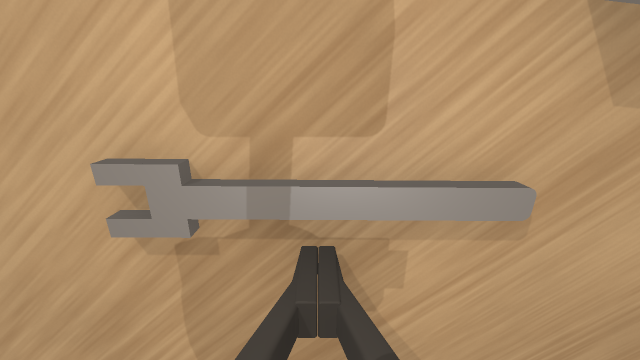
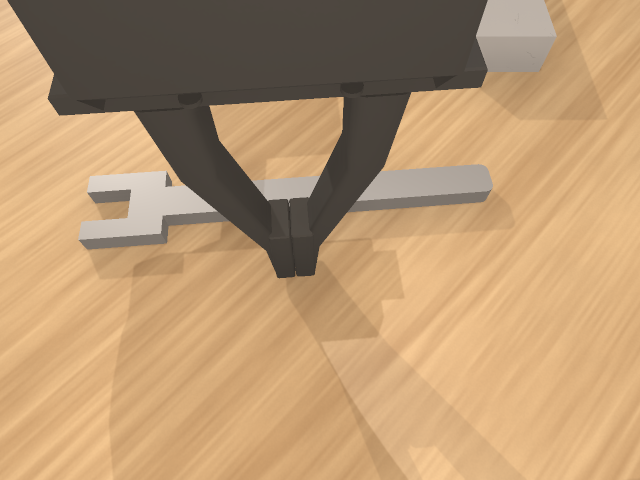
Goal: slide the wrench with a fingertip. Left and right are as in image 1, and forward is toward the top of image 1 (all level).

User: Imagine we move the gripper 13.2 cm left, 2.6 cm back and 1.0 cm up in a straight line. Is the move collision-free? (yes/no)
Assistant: yes
